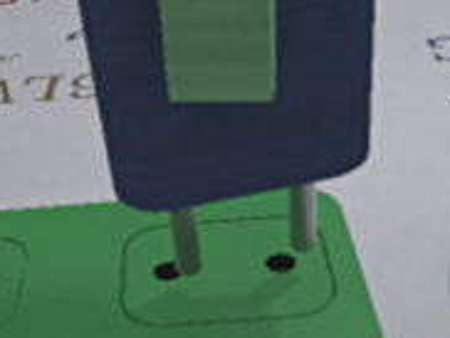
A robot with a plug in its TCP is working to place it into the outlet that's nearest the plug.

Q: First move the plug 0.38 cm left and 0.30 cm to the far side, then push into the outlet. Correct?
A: Not yet. Tilt the plug's top 3.5 degrees to the far side, pivoting on its tip. Twist it 9.3 degrees clockwise, as seen from its top. Then make that move, and slide it straight in.

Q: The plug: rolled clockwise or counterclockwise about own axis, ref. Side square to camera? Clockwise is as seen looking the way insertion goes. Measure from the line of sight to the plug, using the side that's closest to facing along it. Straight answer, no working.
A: counterclockwise

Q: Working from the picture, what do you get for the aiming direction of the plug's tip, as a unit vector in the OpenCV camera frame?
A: [0.13, 0.79, 0.60]

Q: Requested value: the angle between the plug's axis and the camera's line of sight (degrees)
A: 49.3 degrees

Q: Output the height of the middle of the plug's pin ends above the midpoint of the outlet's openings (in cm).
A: 0.40 cm

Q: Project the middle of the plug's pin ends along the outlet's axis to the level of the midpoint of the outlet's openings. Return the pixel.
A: (247,277)

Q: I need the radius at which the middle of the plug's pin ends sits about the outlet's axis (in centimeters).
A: 0.48 cm
